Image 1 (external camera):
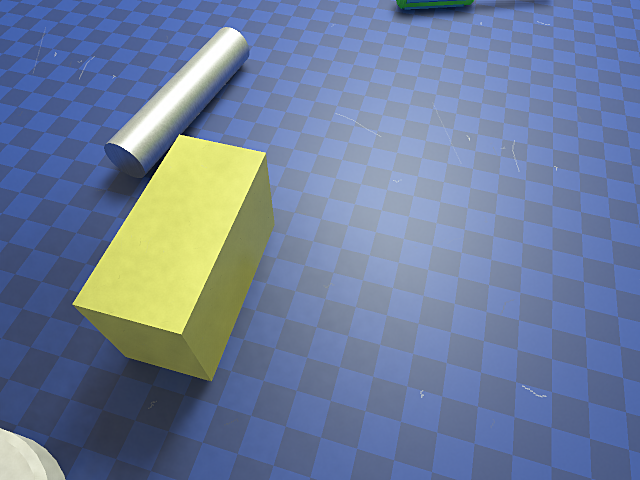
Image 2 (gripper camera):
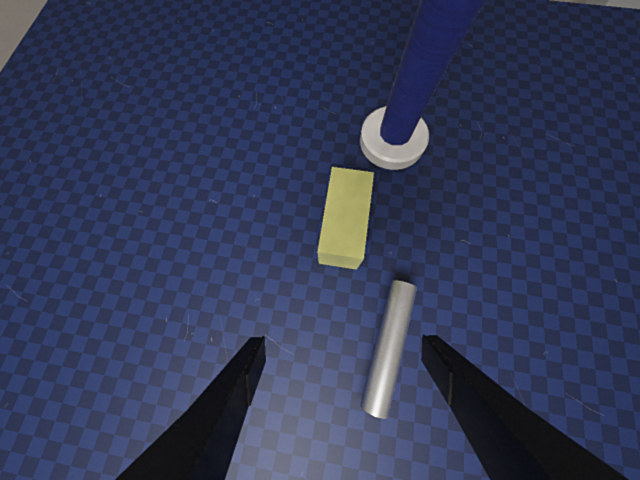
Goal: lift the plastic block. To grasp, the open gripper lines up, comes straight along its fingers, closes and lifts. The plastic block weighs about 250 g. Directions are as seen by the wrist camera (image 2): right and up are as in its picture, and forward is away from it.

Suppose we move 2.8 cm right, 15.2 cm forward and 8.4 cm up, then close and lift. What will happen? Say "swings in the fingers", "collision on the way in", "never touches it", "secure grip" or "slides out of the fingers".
secure grip

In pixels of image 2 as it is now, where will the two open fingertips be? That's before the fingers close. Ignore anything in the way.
(317, 221) and (394, 220)

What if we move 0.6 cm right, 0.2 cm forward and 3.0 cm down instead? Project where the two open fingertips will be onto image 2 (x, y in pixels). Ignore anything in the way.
(276, 397) and (429, 396)

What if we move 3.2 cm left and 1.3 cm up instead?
(210, 326) and (365, 324)

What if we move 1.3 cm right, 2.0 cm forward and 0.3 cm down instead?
(291, 340) and (428, 338)

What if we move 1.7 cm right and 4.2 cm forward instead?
(300, 324) and (422, 323)
